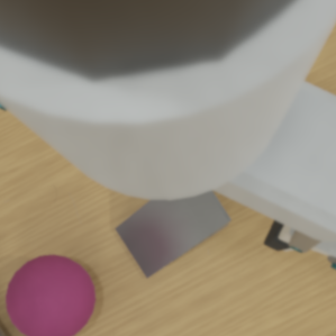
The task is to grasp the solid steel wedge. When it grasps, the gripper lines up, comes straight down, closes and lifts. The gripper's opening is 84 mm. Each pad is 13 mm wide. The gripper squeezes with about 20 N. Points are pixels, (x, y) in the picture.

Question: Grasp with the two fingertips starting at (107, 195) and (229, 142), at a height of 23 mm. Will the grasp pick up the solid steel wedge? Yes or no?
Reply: No
